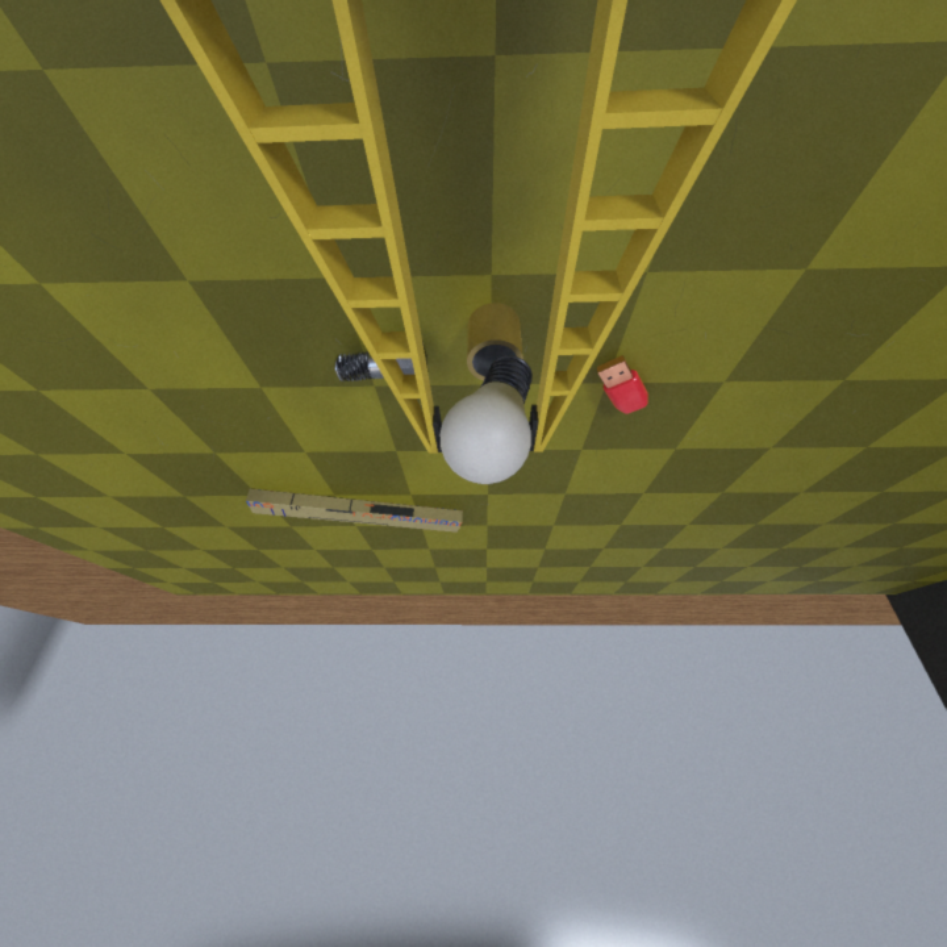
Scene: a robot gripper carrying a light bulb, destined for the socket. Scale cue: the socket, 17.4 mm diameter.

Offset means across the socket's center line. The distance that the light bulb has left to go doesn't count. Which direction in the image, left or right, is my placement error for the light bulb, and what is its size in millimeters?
Right, 6.1 mm
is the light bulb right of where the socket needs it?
yes
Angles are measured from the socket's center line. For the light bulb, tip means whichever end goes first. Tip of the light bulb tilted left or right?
Right
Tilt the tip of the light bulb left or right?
Left
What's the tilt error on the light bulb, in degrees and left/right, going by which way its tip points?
16° right
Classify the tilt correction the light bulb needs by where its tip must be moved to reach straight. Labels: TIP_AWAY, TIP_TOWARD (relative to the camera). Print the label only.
TIP_TOWARD
